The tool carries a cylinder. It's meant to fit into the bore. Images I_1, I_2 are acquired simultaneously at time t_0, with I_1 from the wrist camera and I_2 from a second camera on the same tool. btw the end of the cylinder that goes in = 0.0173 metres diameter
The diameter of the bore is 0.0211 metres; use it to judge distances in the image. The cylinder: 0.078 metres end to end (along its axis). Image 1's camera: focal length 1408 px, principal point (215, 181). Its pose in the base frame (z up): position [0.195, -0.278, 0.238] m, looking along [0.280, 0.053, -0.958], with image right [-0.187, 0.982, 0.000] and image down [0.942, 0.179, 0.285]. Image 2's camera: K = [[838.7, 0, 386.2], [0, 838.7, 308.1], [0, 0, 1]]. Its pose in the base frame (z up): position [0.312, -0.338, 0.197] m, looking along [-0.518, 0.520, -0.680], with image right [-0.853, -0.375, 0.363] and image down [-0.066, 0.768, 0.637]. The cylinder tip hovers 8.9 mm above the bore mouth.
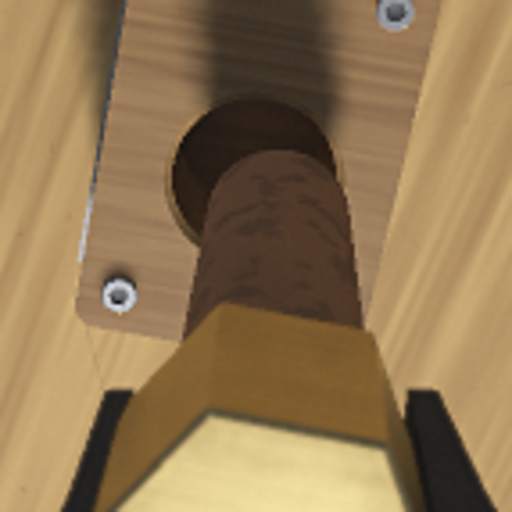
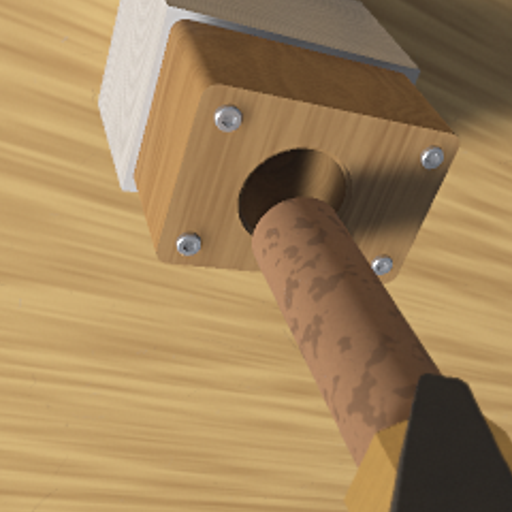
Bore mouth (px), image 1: (254, 180)
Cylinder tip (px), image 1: (278, 218)
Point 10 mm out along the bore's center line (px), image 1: (256, 204)
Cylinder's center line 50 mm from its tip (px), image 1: (272, 391)
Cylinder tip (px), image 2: (296, 237)
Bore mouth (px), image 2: (296, 199)
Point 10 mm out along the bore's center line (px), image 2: (311, 228)
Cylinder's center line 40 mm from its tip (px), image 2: (376, 377)
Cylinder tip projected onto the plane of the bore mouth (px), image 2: (283, 211)
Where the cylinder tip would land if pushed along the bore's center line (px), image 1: (275, 196)
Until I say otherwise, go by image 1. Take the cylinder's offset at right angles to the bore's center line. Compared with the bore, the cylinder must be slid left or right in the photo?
Left
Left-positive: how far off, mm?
-2.4 mm
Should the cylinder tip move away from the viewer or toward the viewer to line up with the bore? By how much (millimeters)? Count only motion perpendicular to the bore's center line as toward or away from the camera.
Toward, 2.5 mm
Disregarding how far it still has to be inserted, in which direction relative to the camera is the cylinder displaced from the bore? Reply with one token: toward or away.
away
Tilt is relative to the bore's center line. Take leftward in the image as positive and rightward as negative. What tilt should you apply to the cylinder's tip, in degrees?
3.0°
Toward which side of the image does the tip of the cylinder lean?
Right
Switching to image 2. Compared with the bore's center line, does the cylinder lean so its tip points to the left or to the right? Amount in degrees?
Left, 1.9°
